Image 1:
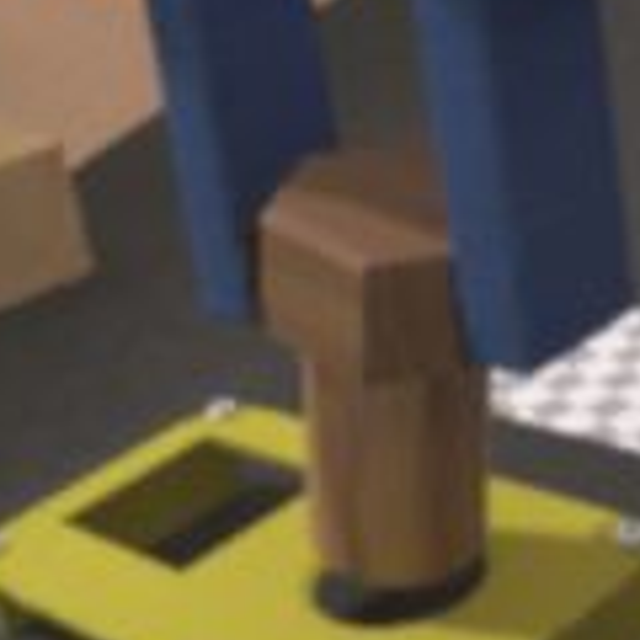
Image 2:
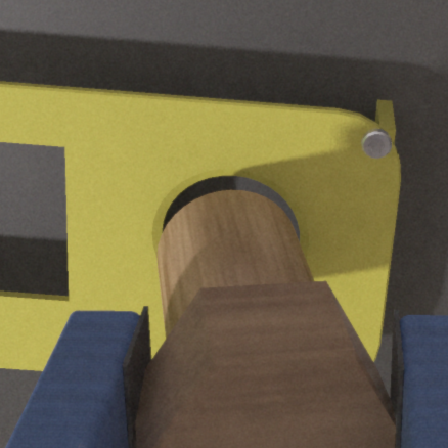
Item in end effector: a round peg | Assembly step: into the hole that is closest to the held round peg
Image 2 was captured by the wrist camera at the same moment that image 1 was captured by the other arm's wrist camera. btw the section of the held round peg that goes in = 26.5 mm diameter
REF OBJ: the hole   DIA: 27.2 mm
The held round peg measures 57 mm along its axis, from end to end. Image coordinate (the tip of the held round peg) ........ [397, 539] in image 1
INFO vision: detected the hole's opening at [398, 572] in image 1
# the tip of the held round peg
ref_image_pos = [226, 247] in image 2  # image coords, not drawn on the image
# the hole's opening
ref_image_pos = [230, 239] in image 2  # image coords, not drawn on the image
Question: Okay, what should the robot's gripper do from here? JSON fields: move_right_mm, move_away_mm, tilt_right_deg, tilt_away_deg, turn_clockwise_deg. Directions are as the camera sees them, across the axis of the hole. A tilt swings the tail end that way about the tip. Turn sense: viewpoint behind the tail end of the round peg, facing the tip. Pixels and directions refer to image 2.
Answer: {"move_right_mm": 0.4, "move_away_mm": 1.2, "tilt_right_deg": -13, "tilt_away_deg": 4, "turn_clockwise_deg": 0}
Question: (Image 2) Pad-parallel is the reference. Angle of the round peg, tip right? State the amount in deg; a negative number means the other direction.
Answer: -14
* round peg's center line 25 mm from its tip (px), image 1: [397, 399]
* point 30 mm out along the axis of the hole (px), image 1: [359, 394]
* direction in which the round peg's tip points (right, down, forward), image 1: [-0.05, 0.82, 0.57]
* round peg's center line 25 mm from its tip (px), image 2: [245, 323]
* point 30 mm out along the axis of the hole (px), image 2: [210, 332]
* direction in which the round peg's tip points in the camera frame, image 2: [-0.23, -0.36, 0.90]
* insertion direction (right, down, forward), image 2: [0.00, -0.38, 0.93]
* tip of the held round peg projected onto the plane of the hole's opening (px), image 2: [229, 233]
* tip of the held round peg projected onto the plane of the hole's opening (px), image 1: [403, 568]
